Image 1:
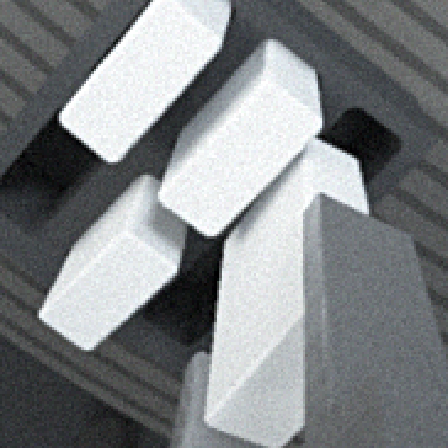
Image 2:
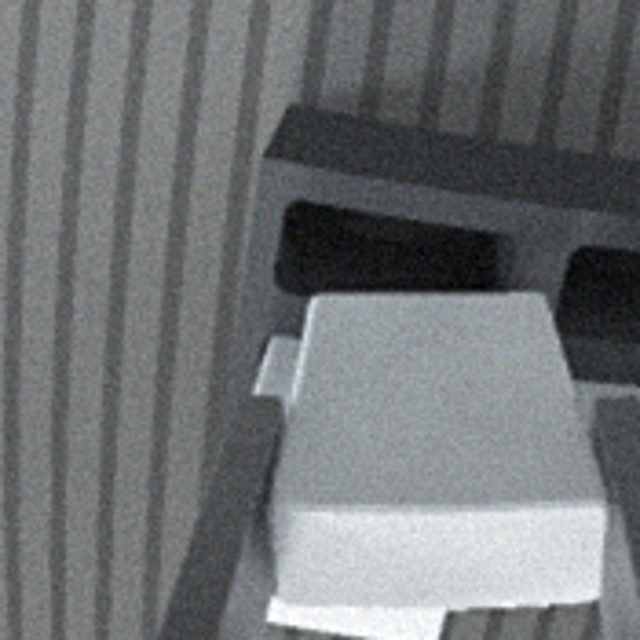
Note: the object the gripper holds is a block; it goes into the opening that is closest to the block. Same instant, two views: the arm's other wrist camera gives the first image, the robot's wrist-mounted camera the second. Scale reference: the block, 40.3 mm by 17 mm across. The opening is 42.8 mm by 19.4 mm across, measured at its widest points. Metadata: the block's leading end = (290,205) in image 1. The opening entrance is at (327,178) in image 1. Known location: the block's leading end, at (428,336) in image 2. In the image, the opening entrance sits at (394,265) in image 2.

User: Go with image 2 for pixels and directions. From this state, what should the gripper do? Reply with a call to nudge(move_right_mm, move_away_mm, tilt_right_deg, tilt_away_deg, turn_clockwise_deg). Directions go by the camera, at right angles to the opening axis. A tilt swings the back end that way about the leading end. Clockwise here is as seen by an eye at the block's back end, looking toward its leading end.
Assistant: nudge(-6.8, -7.8, -2, 2, 10)

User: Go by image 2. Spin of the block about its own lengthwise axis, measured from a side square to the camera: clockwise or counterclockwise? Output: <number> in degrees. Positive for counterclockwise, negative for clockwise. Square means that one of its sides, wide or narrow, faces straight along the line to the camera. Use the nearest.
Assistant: -2.8
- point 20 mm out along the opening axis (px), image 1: (332,213)
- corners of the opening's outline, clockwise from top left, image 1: (354,101), (407,143), (302,247), (249,209)
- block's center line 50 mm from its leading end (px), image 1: (293,331)
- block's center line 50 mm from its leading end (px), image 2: (436,497)
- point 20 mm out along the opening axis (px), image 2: (389,313)
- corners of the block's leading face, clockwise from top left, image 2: (314,296), (542,294), (539,371), (316,373)
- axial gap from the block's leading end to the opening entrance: 12.9 mm
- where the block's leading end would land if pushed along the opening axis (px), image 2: (429,304)
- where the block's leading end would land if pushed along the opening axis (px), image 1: (289,183)
